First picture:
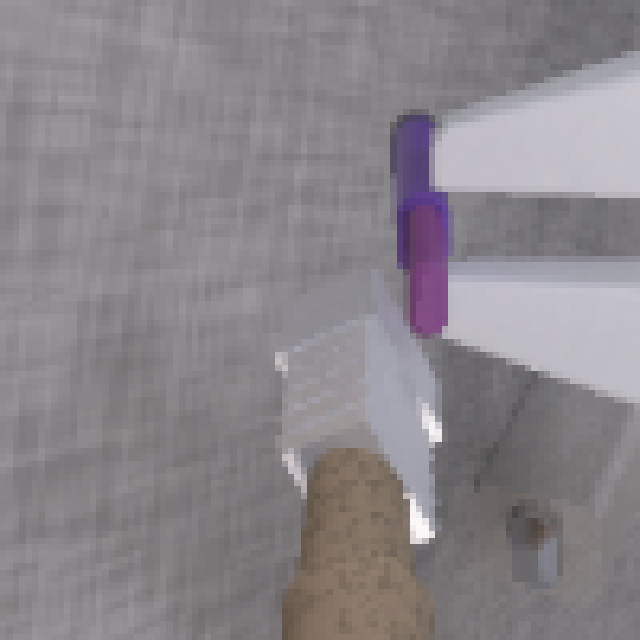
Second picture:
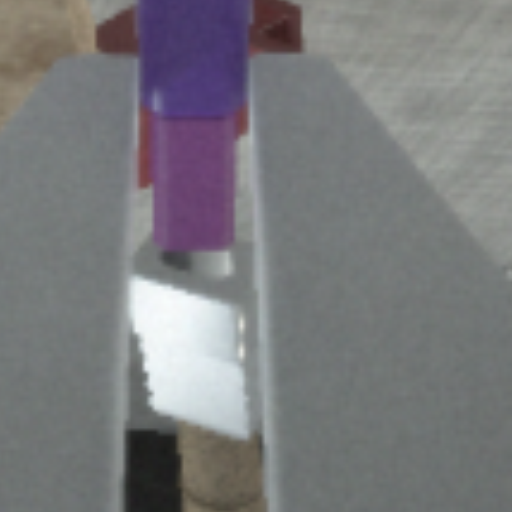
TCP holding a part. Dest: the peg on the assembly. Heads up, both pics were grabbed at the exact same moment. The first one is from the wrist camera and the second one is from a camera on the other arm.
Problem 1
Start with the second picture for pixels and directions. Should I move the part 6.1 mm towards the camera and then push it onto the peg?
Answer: Not yet. Swing the part's rear end 4° left, pivoting on its leading end. Turn it 27° clockwise, as seen from its rear end. Then make that move, and guide it straight on.
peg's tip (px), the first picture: [428, 303]
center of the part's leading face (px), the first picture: [359, 343]
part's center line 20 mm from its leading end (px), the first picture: [358, 468]
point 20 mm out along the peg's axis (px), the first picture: [436, 399]
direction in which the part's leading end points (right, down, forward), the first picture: [-0.01, -0.31, 0.95]
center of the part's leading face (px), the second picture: [198, 258]
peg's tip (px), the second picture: [194, 243]
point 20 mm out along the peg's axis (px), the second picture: [194, 379]
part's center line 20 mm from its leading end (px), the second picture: [212, 384]
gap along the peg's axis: 8.2 mm
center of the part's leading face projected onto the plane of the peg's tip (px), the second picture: [198, 199]
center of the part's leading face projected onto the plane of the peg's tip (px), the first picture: [359, 307]
